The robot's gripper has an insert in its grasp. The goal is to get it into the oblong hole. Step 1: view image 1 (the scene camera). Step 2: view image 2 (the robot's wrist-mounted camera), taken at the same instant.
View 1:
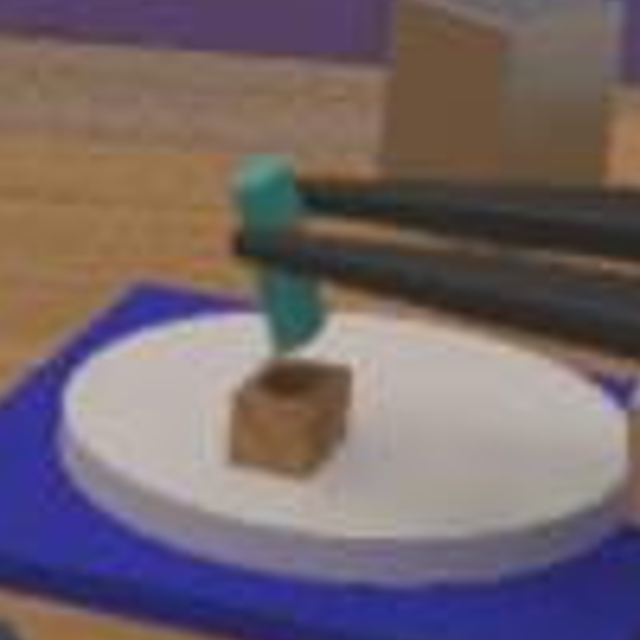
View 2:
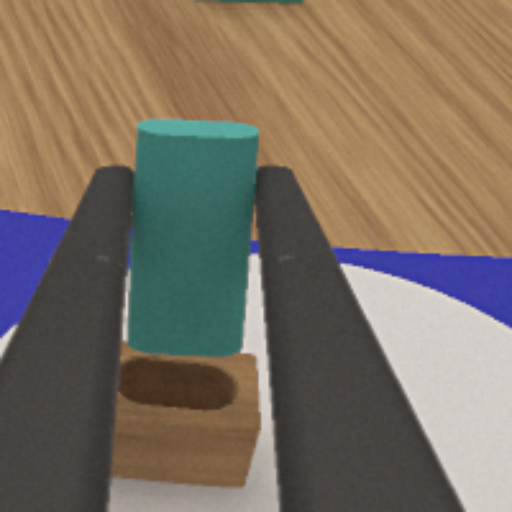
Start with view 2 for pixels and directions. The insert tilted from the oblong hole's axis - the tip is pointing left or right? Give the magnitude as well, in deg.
Right, 7°
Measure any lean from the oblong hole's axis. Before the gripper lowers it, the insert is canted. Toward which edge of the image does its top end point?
Left
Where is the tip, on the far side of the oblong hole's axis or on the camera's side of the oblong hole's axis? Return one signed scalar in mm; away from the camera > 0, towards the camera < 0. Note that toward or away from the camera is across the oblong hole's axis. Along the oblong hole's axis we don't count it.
0
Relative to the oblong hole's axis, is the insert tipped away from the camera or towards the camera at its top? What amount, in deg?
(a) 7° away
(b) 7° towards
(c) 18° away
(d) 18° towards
c
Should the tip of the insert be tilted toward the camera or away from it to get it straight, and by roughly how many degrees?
Away from the camera, 18°
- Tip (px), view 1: (300,335)
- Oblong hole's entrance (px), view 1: (293,380)
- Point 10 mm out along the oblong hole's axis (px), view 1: (299,321)
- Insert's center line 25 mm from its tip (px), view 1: (263,188)
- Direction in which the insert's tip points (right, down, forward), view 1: [0.23, 0.96, 0.13]
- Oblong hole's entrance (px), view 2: (175,382)
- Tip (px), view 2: (184,343)
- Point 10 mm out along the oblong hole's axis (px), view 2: (186,327)
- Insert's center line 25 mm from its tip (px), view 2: (196,151)
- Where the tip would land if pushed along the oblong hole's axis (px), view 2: (176,385)
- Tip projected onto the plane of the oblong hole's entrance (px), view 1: (296,380)
